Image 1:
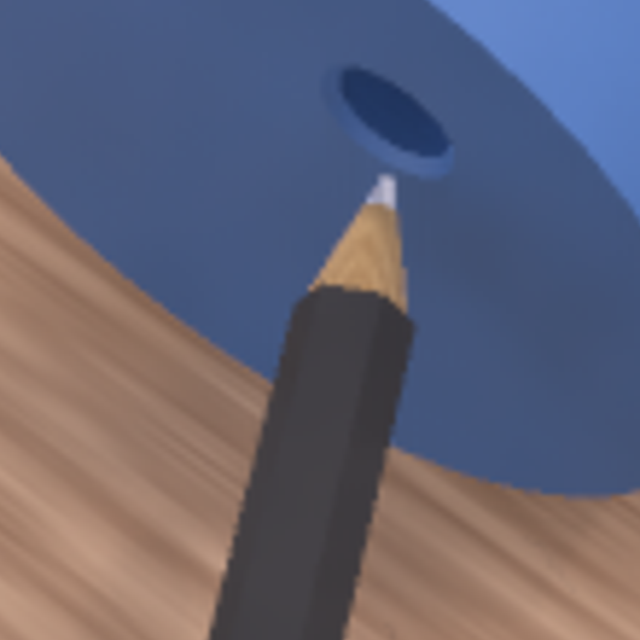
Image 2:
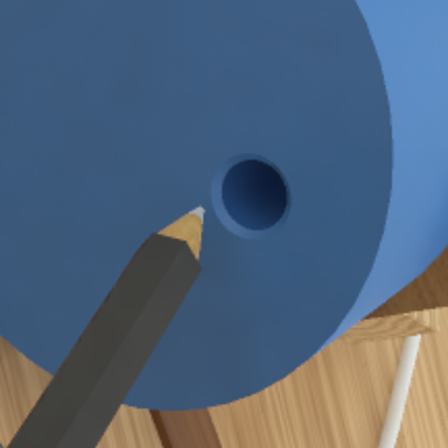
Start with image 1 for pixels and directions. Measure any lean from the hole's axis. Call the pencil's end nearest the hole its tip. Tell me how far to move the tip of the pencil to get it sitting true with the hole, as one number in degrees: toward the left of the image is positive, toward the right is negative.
-20°
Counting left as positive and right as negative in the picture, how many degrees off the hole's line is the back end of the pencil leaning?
-20°
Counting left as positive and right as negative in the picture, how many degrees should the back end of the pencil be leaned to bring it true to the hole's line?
20°
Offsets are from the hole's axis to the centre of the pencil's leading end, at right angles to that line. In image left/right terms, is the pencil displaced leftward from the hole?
No
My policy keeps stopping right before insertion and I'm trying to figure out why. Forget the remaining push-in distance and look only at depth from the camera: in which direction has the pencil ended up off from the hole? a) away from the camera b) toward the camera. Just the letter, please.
a
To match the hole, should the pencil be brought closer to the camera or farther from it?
Closer
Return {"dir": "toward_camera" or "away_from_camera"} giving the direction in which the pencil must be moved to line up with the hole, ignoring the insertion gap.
{"dir": "toward_camera"}
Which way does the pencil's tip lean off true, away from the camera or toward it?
Away
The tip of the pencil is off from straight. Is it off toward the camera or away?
away
